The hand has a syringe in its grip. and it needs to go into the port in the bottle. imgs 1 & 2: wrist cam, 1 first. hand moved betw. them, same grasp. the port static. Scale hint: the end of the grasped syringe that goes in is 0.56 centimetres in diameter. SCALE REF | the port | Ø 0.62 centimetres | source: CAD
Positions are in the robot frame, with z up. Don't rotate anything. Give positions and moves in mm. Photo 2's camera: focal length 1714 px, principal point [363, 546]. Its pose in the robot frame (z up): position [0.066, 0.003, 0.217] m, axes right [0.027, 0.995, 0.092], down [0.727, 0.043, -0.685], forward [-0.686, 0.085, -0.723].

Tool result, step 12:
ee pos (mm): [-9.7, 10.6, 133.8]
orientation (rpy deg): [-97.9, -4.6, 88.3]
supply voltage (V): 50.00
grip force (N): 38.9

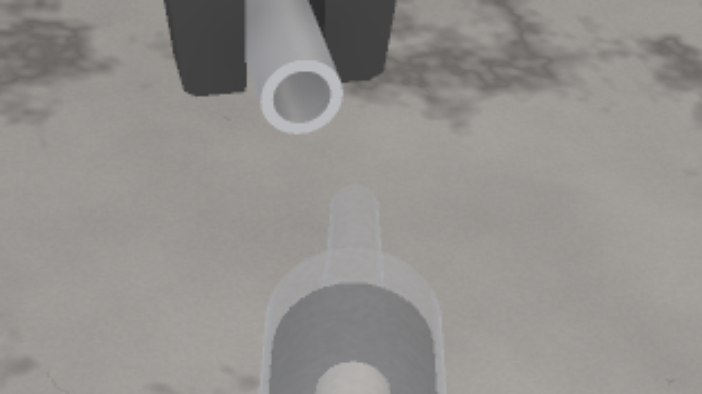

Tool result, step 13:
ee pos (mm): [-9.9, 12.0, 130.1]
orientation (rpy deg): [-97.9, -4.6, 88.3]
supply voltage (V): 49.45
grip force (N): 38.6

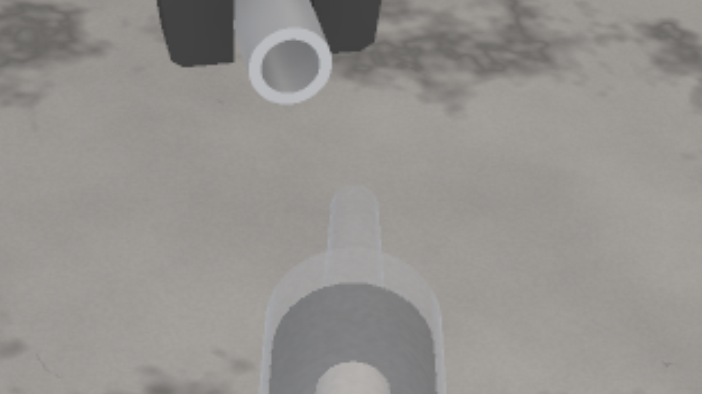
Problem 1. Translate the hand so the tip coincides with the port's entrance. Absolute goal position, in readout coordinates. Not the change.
[-32.4, 5.7, 131.2]
